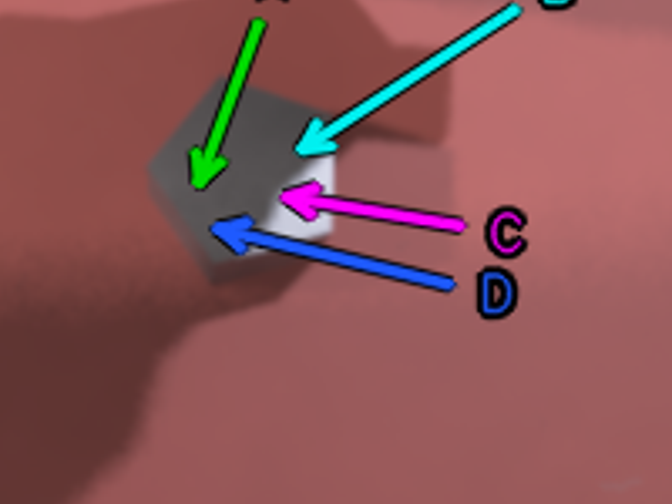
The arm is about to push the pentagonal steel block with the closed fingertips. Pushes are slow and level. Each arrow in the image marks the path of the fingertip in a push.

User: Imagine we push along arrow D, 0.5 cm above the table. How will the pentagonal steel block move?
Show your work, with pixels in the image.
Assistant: The push goes from [449, 284] to [218, 228].
In the image, it goes mostly left.
The center of mass is at [246, 184]. Projected to the push's height, it's at [244, 192].
The push's line passes below the center of mass.
Pushing left, below the center of mass, turns it clockwise.
Answer: It slides, and turns clockwise by about 65° (seen from above).
